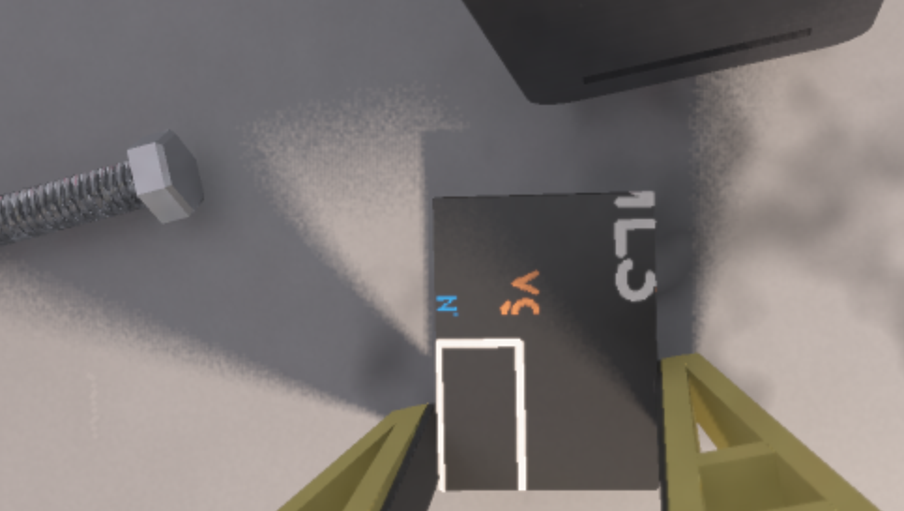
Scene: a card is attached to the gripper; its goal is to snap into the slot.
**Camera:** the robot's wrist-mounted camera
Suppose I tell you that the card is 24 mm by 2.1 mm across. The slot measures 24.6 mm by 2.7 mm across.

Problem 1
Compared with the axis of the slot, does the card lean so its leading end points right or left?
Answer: Right
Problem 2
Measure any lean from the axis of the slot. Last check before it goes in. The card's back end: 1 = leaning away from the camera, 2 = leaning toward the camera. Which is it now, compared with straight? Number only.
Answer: 1
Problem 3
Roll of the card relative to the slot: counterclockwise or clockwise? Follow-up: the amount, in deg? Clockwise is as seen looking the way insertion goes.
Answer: 0°
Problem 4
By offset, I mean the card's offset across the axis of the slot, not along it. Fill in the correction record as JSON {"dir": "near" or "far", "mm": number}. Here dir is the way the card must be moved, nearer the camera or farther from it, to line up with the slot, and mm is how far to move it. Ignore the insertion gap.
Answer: {"dir": "near", "mm": 1.7}
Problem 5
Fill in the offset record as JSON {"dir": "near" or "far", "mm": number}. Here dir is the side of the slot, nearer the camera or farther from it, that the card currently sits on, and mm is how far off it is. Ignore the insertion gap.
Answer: {"dir": "far", "mm": 1.7}
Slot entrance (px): x=696, y=56
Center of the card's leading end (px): x=543, y=195
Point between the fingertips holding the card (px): x=549, y=406
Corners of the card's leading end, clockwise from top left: x=432, y=197, x=654, y=190, x=655, y=193, x=437, y=199
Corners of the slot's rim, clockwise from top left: x=581, y=77, x=812, y=27, x=810, y=35, x=584, y=84
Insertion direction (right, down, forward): [-0.18, -0.98, 0.04]
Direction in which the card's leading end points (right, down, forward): [-0.02, -1.00, -0.04]
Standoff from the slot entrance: 11.0 mm
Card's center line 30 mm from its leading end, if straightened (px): x=594, y=468
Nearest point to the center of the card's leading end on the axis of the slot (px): x=715, y=157
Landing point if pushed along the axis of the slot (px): x=525, y=96
